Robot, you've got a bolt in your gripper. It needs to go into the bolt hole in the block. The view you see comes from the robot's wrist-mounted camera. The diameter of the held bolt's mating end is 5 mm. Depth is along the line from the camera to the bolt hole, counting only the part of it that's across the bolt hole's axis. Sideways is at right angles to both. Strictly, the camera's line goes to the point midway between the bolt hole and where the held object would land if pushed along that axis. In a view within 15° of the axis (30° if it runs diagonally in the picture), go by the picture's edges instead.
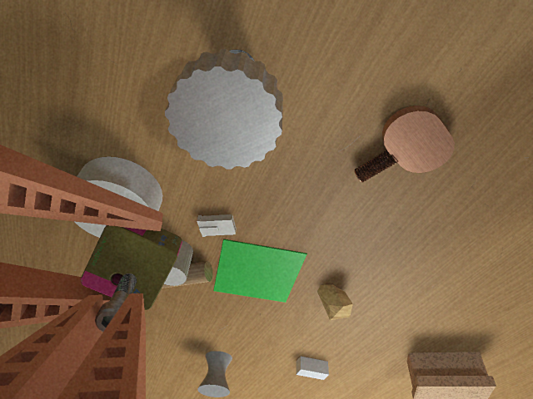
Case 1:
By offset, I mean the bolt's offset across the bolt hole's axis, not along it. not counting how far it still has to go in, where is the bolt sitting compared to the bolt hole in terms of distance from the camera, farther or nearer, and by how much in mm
nearer, 11 mm
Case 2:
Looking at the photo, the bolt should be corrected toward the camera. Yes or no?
No
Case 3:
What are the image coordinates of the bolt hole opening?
(117, 280)
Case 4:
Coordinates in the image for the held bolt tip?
(129, 279)
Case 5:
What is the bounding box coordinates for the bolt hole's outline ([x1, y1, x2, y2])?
[110, 273, 124, 286]
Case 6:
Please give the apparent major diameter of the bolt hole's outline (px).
14 px
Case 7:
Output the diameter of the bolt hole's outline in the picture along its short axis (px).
13 px
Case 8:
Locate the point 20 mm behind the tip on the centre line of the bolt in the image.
(113, 313)
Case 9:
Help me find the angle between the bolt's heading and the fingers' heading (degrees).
2°
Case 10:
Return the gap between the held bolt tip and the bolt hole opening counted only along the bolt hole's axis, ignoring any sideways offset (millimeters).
16 mm
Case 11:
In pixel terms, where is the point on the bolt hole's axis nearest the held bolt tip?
(103, 302)
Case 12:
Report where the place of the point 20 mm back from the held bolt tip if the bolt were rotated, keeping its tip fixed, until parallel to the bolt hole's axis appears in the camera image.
(110, 312)
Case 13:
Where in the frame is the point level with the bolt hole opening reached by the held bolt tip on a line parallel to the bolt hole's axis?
(140, 259)
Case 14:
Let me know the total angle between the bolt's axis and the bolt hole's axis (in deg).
2°
